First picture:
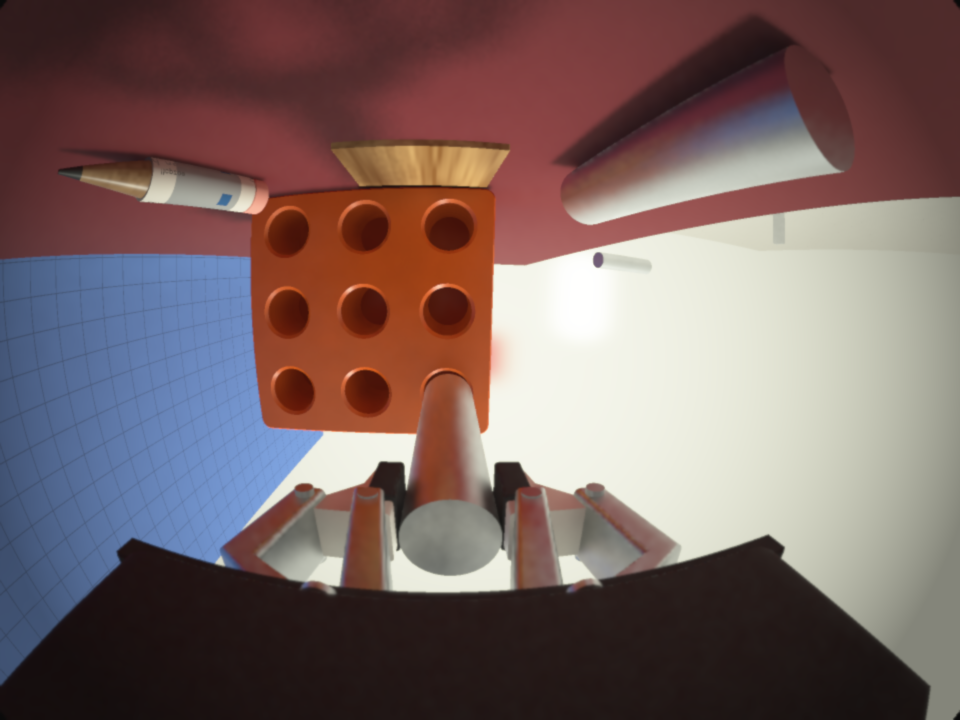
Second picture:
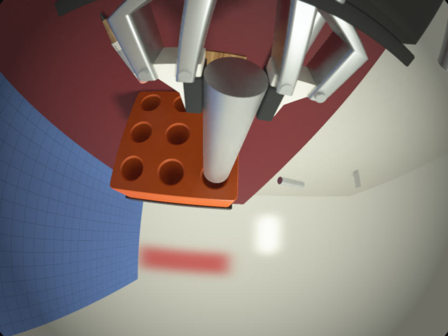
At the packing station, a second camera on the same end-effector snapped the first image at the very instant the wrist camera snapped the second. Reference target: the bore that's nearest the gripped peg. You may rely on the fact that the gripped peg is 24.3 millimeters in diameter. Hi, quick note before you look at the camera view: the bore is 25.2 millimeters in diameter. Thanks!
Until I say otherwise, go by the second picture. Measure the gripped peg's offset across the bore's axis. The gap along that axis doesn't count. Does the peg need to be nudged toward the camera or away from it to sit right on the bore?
Toward it
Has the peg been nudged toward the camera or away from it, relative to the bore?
Away from it
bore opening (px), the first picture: [446, 394]
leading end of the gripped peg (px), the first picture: [448, 397]
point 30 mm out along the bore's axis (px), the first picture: [446, 414]
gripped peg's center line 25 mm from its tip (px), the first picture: [448, 415]
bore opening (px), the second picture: [214, 175]
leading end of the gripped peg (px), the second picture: [216, 170]
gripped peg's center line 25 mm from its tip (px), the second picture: [218, 160]
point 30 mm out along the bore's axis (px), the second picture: [216, 164]
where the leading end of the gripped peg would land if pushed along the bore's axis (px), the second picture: [215, 173]
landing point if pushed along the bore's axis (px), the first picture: [448, 390]
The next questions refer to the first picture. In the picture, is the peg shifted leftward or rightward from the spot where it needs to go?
It's shifted rightward.
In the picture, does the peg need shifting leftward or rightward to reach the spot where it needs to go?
It needs shifting leftward.
